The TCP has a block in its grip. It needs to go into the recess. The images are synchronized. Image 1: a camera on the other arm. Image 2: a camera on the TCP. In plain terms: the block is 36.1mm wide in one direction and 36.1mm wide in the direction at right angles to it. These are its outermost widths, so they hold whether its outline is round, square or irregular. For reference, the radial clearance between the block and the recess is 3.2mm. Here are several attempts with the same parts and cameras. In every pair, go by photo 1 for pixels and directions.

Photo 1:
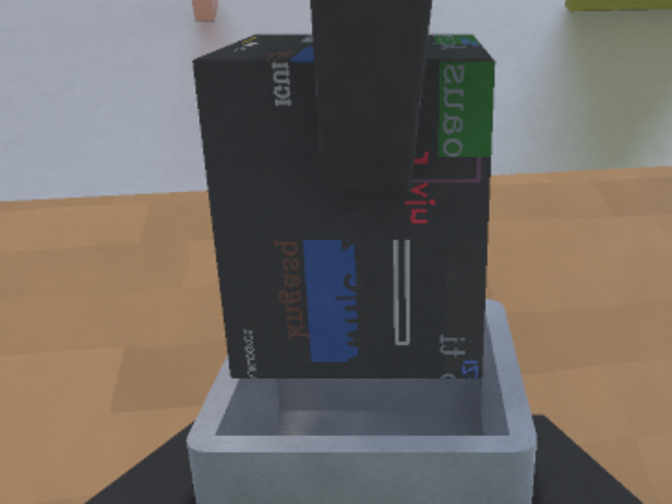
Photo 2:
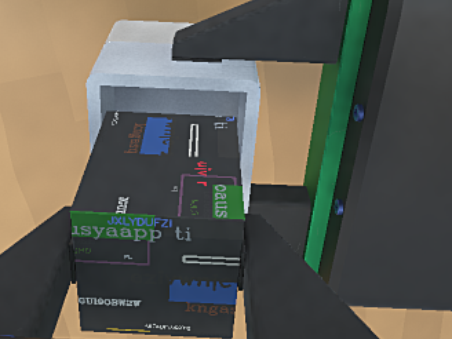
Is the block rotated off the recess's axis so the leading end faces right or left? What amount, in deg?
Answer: 0.0°
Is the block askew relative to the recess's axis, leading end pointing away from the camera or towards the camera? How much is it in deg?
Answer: towards, 0.1°
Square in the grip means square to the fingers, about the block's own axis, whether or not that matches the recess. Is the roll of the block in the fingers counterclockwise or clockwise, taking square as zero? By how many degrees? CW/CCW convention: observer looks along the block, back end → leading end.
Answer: clockwise, 0.5°
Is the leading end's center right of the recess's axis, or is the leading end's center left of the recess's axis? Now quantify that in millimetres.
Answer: left, 0.8 mm
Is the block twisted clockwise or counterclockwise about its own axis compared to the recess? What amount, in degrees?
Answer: 0.0°

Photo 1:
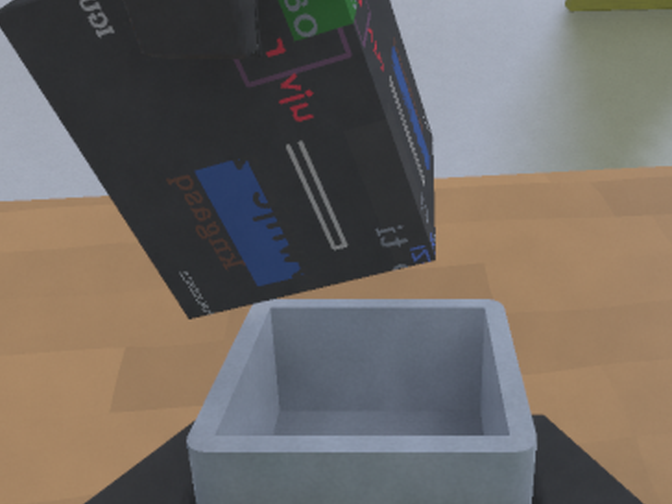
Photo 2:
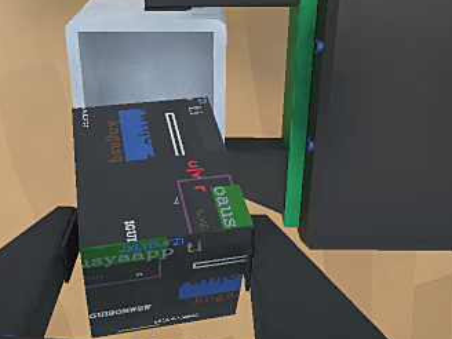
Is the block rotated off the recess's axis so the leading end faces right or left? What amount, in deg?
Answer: right, 18.1°
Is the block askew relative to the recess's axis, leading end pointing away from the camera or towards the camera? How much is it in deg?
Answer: away, 11.8°
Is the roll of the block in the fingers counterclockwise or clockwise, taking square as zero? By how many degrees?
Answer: clockwise, 2.0°
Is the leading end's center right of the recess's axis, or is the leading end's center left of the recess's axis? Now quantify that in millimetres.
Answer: left, 6.7 mm
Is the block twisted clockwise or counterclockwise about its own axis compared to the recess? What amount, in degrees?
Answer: clockwise, 2.3°
